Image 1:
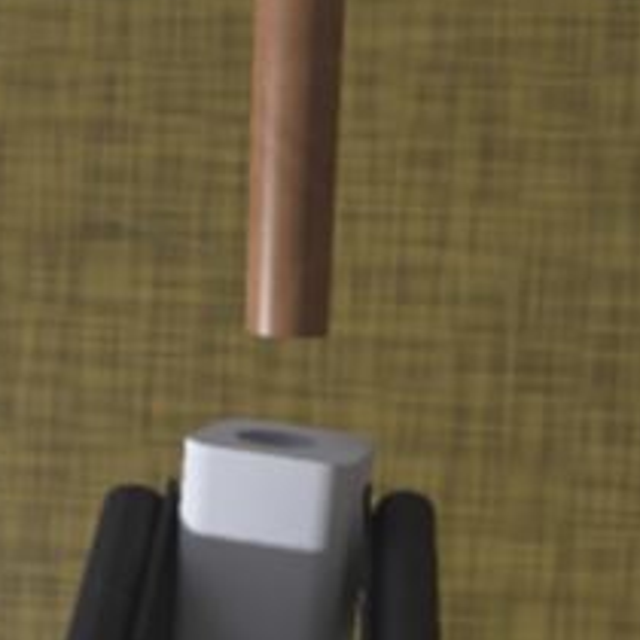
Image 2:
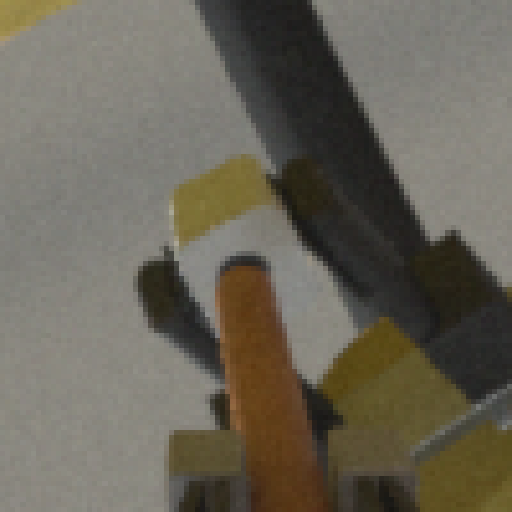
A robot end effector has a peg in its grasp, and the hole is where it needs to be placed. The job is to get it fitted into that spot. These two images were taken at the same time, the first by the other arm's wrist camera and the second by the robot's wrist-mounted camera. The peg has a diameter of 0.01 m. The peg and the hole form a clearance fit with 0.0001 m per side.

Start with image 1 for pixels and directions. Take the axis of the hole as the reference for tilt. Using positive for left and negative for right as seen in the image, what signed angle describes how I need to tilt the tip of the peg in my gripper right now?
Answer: 3°
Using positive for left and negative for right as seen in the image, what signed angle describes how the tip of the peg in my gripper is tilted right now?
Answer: -3°
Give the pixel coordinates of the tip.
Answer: (287, 331)
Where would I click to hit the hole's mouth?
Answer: (276, 438)
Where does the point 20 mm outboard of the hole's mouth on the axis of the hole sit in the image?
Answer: (291, 272)
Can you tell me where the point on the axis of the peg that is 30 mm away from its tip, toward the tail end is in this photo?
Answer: (298, 65)
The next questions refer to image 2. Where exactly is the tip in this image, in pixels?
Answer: (244, 294)
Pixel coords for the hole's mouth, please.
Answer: (245, 280)
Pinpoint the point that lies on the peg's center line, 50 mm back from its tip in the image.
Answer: (274, 438)
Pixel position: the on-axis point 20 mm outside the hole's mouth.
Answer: (257, 319)
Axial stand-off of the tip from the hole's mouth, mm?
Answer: 13 mm
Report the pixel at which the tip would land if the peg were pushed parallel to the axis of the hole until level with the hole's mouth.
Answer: (237, 270)
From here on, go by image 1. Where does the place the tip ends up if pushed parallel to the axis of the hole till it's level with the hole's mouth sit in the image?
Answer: (278, 435)
